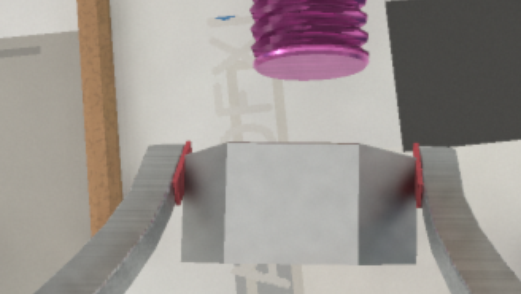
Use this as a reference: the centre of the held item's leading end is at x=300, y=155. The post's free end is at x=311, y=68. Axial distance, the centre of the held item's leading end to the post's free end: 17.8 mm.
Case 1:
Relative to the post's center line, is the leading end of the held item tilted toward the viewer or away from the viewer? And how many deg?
0.9° toward

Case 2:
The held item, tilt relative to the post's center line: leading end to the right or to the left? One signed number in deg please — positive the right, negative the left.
+3.2
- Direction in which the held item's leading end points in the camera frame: [0.01, -0.99, 0.12]
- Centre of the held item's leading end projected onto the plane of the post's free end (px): x=296, y=64
